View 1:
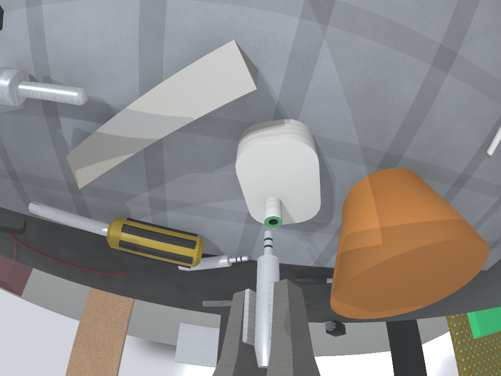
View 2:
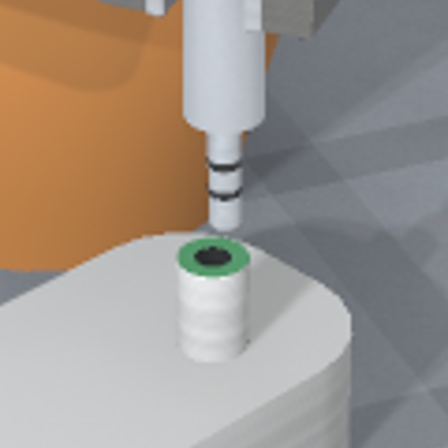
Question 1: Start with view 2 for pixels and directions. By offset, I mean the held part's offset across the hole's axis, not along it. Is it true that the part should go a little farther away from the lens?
Yes

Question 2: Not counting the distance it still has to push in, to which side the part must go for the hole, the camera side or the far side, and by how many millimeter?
To the far side, 2 mm.

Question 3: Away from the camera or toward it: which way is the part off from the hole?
toward

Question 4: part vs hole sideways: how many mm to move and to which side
1 mm, left

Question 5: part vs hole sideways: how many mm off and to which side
1 mm, right
